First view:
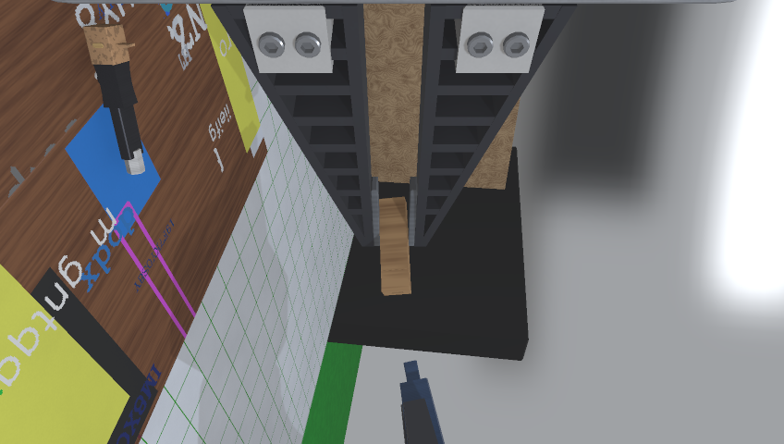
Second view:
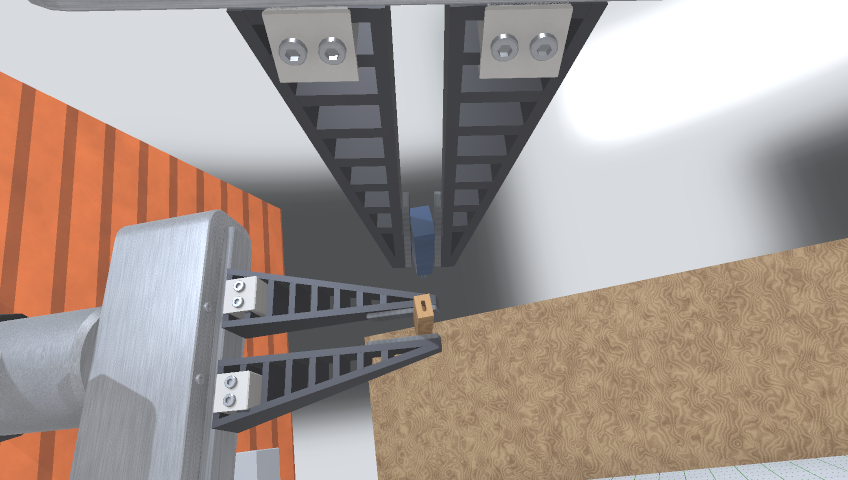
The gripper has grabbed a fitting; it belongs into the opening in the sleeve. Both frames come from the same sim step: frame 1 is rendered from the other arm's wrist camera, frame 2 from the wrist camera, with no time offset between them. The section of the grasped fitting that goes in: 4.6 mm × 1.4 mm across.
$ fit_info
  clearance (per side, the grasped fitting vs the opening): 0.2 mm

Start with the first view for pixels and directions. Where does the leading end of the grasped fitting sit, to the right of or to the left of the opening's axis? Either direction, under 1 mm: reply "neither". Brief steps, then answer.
Leading end at [409, 361], opening at [396, 292]
Gap along the axis ≈ 24.1 mm
Pushed straight in, it lands at [406, 291]
Its miss has a component of 9.9 px to the right
Scale that way ≈ 2.81 px/mm
Offset = 9.9 / 2.81 = 3.5 mm
=> right
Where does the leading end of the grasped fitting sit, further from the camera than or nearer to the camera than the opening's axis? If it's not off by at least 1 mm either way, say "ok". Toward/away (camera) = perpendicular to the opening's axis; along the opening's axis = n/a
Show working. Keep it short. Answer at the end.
The first view: leading end at [409, 361], opening at [396, 292]
The second view: leading end at [422, 274], opening at [423, 305]
Let g be the gap along the axis, d the offset away from the first view's camera, and s the offset to the right in the first view
s ≈ 3.5 mm
In the first view it looks 23.4 mm out along the axis: 0.98 g + 0.22 d = 23.4
In the second view it looks -1.0 mm across the axis (right is positive): 0.99 d - 0.12 s = -1.0
Solving: g = 24.0 mm, d = -0.6 mm
=> ok
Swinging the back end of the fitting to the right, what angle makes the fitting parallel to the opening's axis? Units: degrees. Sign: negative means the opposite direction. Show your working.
Leading end at [409, 361]
10 mm back along its center line: [415, 391]
If it were straight, that would be at [411, 392]
The difference has a component of 4.5 px to the right
At about 3.0 px/mm, that's 4.5 / 3.0 = 1.5 mm
Its back end leans asin(1.5 / 10) = 9° that way, so its leading end points to the left
=> -9
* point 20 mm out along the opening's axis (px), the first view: [399, 349]
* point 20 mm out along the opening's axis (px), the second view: [424, 287]
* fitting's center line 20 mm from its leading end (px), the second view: [421, 243]
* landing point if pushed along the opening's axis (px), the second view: [421, 297]
